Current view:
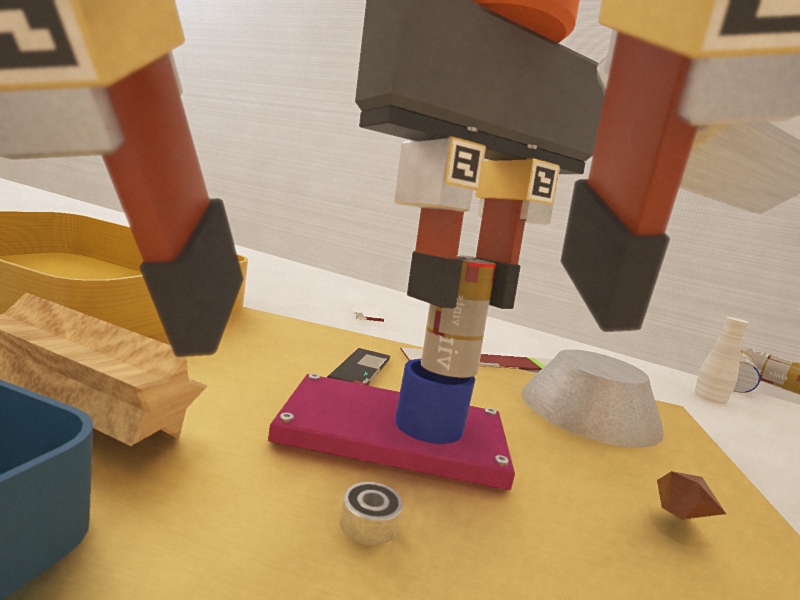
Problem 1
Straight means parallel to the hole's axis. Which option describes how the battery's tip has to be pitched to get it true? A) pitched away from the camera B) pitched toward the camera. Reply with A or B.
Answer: A
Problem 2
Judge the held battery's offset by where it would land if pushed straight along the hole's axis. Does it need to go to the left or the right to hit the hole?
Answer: left
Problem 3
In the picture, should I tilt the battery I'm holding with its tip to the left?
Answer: Yes
